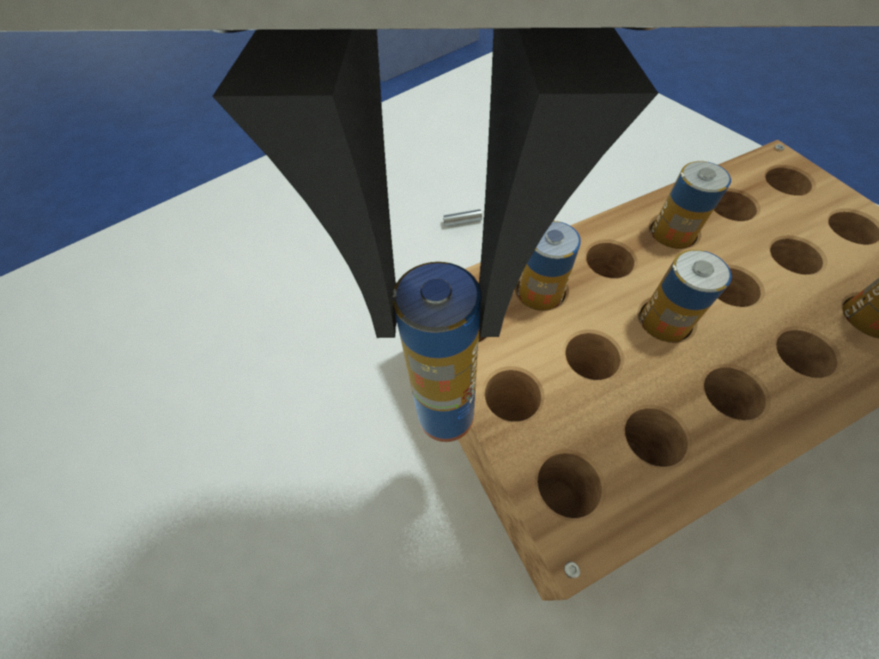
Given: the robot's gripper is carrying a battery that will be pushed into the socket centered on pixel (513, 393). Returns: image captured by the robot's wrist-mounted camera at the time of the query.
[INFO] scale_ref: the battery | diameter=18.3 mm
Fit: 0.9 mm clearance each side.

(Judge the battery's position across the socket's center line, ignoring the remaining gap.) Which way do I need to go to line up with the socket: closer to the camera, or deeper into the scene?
Deeper into the scene.
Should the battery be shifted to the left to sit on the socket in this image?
No
